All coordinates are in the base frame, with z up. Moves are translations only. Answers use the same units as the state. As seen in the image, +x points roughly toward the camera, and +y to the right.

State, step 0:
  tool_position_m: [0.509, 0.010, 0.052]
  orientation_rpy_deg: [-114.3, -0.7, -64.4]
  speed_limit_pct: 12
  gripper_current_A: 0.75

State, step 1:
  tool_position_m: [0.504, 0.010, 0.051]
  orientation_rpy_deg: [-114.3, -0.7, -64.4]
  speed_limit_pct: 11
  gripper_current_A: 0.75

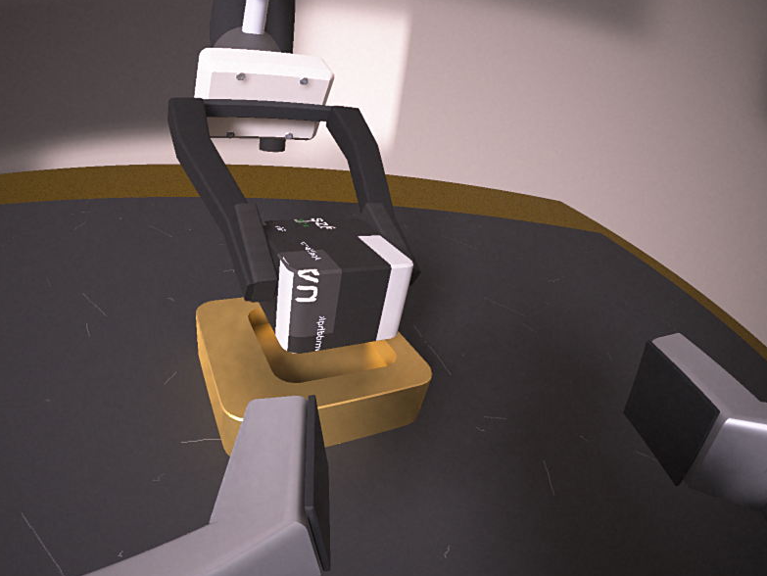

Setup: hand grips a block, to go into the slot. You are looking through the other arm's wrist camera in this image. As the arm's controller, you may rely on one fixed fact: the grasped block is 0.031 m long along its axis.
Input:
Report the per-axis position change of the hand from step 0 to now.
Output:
[-0.005, 0.000, -0.001]
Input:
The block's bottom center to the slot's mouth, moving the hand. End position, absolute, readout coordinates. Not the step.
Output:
[0.504, 0.010, 0.040]
